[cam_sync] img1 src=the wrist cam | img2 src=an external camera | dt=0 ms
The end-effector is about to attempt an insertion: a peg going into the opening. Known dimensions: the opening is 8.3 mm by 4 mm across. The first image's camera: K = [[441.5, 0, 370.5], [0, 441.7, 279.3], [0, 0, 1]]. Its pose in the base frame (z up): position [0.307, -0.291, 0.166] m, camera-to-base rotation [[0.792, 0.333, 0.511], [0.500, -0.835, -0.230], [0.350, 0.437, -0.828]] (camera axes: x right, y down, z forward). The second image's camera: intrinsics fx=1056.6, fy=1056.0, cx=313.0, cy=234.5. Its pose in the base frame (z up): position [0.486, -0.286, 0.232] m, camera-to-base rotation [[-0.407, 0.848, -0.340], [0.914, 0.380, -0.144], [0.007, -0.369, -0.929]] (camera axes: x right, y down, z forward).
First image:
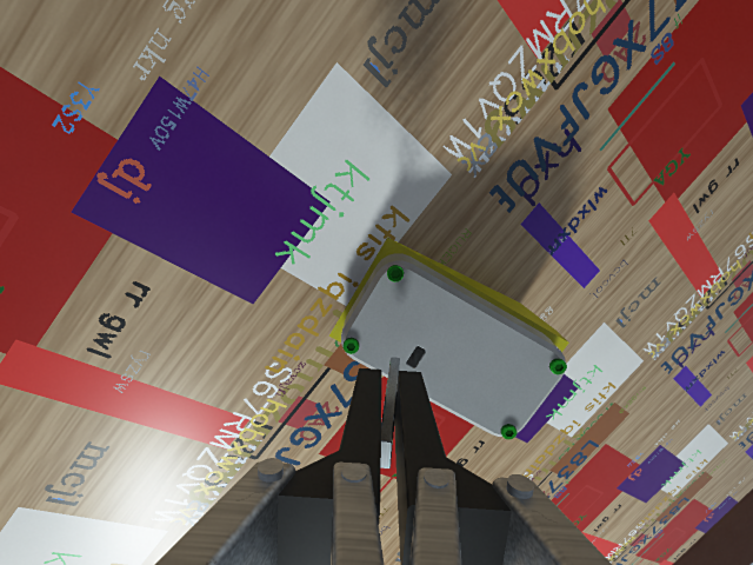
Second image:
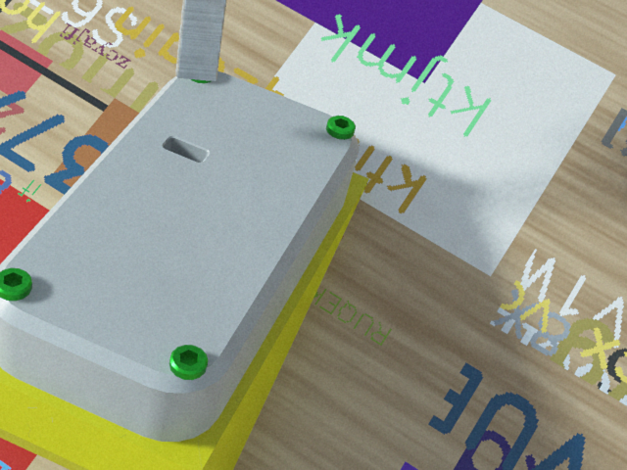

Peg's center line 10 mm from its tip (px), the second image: [201, 29]
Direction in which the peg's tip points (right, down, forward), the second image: [-0.17, 0.75, 0.64]
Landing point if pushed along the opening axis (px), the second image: [190, 122]
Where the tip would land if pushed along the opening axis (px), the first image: [393, 353]
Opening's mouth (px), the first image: [415, 357]
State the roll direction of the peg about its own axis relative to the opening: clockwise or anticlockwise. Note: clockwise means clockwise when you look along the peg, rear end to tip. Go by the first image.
Anticlockwise
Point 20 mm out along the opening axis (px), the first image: [420, 382]
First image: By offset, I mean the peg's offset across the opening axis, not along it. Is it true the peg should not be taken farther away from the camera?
No
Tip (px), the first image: [394, 367]
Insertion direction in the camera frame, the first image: [0.03, -0.25, 0.97]
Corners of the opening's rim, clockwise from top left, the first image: [417, 345], [426, 350], [414, 368], [405, 363]
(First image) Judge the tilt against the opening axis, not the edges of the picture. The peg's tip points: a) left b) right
b
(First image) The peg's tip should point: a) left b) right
a
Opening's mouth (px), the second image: [186, 149]
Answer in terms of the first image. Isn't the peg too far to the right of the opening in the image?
No
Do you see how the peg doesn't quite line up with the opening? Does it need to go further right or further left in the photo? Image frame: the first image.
It needs to go further right.
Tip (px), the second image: [196, 75]
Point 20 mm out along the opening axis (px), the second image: [197, 64]
